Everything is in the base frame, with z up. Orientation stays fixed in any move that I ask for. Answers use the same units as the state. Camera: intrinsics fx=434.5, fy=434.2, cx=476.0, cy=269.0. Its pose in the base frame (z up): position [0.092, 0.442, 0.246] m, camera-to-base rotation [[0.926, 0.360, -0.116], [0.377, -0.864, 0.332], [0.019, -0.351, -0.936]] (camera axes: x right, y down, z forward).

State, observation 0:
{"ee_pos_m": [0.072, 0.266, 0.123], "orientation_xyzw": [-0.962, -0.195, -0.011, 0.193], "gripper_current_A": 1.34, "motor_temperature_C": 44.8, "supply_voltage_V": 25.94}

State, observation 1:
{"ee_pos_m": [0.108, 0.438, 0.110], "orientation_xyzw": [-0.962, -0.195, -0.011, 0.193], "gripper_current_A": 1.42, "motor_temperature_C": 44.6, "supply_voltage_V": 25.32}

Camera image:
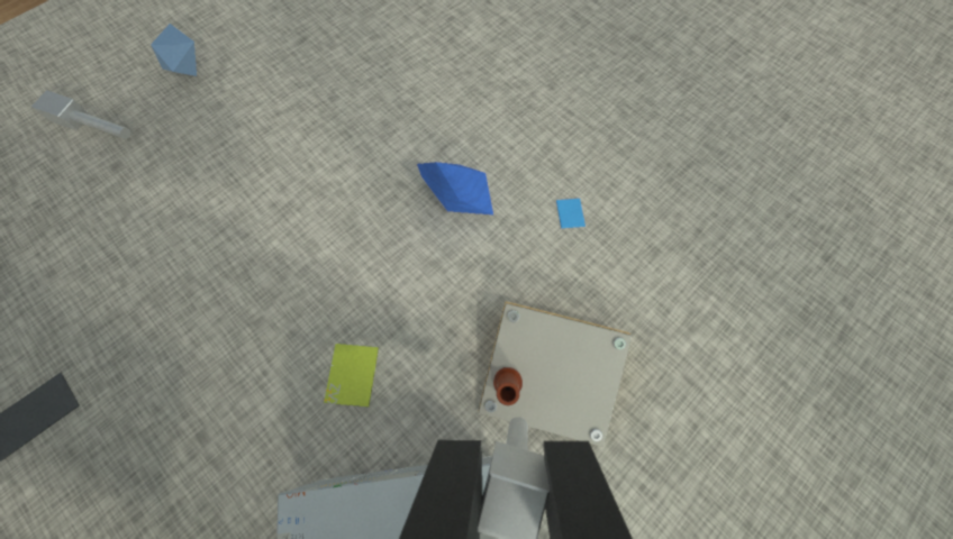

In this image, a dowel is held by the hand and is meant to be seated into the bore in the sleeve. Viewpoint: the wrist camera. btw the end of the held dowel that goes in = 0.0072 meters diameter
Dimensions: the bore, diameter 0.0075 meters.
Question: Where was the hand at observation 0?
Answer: [0.072, 0.266, 0.123]
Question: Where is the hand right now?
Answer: [0.108, 0.438, 0.110]
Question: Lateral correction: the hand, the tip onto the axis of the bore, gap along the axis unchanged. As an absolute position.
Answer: [0.104, 0.437, 0.110]
